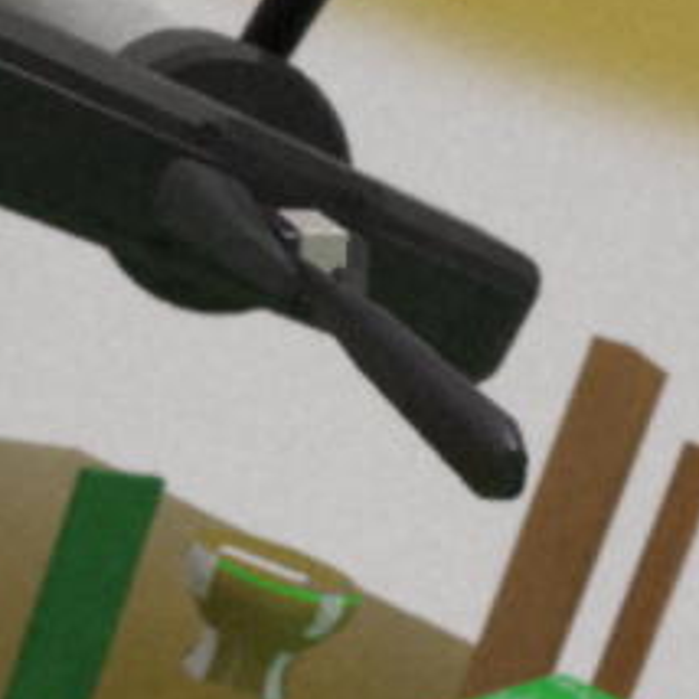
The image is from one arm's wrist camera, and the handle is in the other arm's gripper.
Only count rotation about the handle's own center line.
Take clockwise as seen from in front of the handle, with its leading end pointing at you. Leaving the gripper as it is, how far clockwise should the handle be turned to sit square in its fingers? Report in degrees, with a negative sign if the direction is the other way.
23.7
